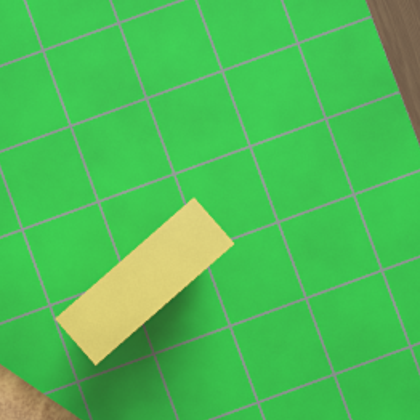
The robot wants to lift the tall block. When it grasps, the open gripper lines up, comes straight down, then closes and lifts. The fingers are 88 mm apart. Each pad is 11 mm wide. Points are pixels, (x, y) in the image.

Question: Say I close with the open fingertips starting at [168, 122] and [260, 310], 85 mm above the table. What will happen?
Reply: A finger catches its edge, and pushes it aside.
